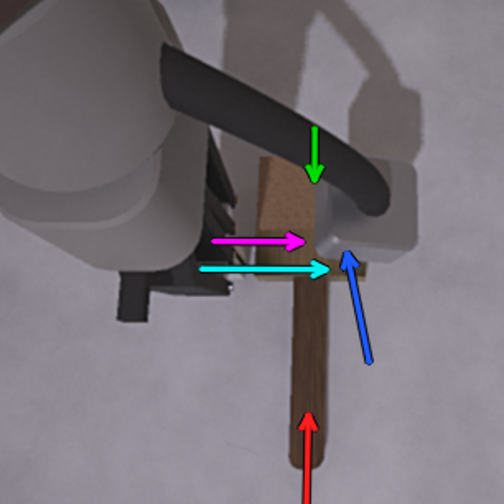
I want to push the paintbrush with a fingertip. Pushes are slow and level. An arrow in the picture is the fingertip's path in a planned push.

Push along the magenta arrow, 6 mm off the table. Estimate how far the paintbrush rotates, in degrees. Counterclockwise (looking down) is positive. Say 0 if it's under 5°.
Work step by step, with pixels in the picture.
The push goes from (213, 241) to (301, 241).
In the picture, it goes mostly right.
The center of mass is at (311, 268).
The push's line passes above the center of mass.
Pushing right, above the center of mass, turns it clockwise.
Answer: -16
